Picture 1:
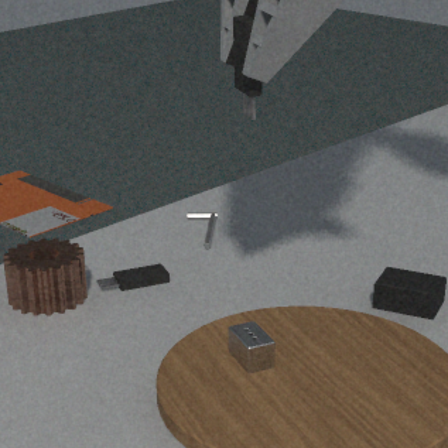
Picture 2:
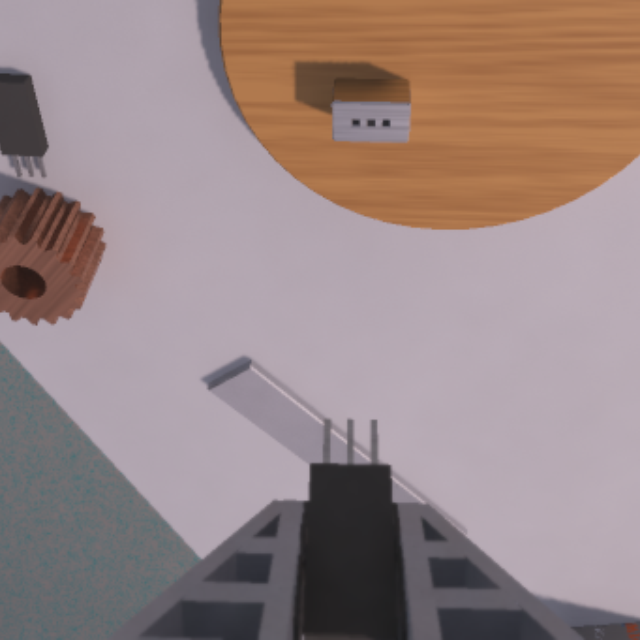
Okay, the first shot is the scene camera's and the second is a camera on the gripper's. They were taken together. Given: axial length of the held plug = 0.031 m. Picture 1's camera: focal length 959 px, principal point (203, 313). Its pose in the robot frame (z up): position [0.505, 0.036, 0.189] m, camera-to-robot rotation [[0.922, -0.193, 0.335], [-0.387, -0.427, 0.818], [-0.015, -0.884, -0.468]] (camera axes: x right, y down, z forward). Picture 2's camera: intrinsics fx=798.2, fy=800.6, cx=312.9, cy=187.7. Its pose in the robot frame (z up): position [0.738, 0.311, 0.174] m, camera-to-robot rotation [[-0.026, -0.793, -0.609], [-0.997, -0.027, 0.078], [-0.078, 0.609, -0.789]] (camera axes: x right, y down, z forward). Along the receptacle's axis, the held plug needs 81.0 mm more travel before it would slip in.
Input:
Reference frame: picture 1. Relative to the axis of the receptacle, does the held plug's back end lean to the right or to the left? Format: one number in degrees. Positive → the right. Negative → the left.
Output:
-1
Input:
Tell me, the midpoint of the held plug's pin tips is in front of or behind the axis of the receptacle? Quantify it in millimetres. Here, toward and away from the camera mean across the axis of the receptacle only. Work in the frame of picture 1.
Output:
Behind, 0.7 mm
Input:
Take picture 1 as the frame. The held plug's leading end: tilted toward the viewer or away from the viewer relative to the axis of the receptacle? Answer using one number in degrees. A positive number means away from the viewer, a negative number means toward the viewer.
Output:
+3
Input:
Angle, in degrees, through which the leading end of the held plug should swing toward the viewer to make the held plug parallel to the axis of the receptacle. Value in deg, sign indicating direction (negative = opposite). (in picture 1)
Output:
+3
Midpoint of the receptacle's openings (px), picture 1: (251, 333)
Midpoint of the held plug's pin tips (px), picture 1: (248, 116)
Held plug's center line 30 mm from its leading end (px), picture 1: (247, 23)
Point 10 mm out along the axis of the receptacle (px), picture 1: (251, 309)
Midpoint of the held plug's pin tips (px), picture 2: (350, 421)
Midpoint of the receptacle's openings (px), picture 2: (370, 123)
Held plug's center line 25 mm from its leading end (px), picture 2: (350, 591)
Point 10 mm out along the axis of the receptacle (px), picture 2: (369, 148)
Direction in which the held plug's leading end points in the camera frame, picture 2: [0.04, -0.64, 0.76]
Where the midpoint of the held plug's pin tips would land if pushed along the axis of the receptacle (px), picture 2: (365, 127)
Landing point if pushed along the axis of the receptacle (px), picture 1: (247, 332)
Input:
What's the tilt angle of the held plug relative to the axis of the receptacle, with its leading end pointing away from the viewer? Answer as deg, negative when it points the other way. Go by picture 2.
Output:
-2
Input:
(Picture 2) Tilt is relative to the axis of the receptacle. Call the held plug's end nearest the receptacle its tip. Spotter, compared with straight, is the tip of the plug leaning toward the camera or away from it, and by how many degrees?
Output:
Toward the camera, 2°
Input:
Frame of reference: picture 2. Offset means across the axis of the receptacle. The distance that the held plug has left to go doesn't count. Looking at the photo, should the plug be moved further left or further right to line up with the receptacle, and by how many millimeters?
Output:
Further right, 1.3 mm
